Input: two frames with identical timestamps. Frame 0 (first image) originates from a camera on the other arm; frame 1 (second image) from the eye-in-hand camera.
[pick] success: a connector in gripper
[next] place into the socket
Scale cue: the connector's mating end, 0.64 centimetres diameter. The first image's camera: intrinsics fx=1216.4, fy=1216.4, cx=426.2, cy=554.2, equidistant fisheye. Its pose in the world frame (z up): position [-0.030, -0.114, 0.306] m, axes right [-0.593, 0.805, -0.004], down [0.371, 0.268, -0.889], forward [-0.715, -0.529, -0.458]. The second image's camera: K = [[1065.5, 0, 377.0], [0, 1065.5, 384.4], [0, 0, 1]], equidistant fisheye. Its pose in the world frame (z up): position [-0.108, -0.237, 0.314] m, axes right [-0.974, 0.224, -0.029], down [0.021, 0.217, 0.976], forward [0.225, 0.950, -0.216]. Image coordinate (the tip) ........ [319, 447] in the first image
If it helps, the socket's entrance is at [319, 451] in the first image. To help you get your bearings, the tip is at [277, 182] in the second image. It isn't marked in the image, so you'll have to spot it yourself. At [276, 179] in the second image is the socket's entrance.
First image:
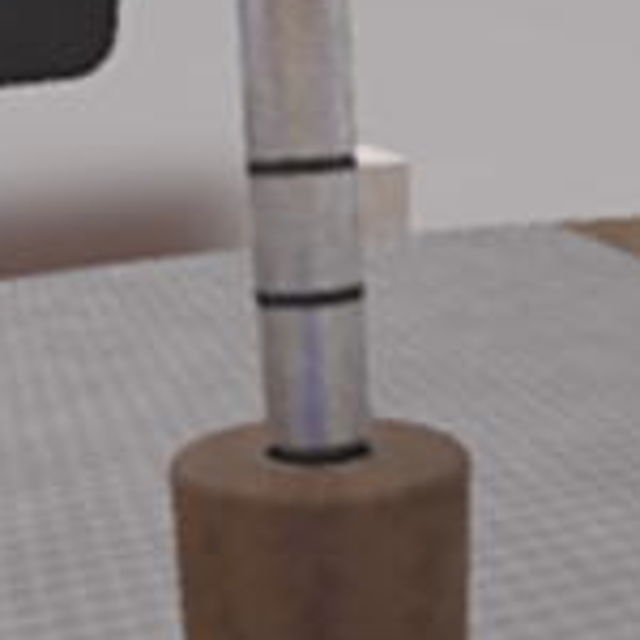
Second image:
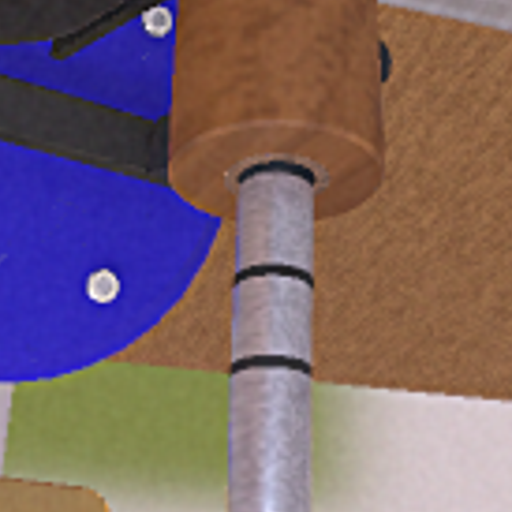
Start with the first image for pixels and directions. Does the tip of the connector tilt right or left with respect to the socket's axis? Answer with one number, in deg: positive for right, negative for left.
2

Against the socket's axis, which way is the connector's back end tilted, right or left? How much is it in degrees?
left, 2°

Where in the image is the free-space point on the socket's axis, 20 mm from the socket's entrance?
[311, 115]

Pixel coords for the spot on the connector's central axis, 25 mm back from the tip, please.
[294, 26]

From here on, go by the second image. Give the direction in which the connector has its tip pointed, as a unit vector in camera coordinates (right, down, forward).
[-0.01, -0.95, 0.31]

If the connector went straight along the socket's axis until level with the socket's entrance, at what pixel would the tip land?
[277, 179]

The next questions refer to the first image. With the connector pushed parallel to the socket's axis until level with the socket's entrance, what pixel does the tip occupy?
[319, 451]
